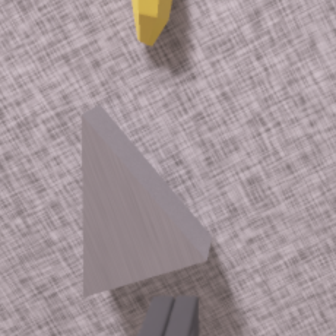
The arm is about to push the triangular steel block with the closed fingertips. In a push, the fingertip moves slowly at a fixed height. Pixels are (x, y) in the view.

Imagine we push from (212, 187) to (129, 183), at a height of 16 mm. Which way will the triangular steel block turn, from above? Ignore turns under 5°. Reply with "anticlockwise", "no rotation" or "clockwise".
anticlockwise

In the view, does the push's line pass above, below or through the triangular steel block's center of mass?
Above it

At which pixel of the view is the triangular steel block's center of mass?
(131, 215)

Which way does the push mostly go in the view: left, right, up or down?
left
